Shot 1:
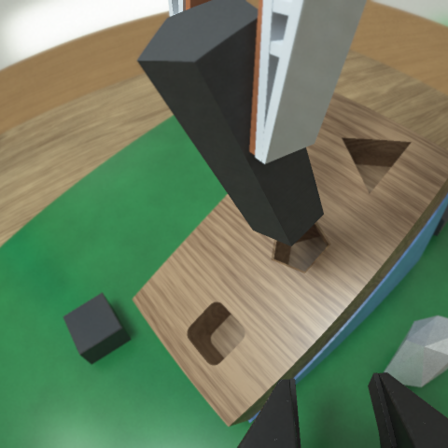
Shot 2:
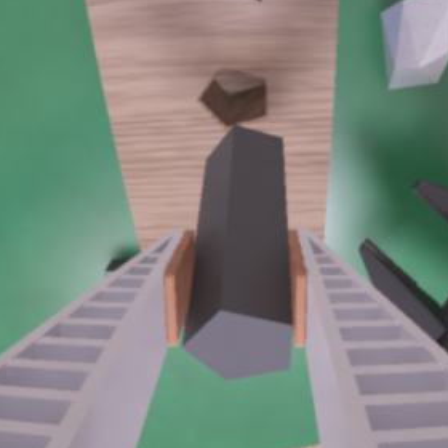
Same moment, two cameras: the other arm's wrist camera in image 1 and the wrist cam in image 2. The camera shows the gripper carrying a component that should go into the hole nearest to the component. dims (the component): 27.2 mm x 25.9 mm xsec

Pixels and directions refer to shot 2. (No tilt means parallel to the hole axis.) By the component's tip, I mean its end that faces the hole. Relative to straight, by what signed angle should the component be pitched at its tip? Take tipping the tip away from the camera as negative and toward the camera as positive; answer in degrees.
+4°
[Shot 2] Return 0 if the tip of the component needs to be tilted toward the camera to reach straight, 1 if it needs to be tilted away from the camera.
0
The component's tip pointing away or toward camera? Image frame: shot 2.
away
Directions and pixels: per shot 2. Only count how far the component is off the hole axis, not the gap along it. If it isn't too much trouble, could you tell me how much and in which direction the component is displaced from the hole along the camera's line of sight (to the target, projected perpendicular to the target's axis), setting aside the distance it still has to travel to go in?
1.5 mm toward the camera
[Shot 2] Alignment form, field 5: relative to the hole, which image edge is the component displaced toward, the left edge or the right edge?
Right edge
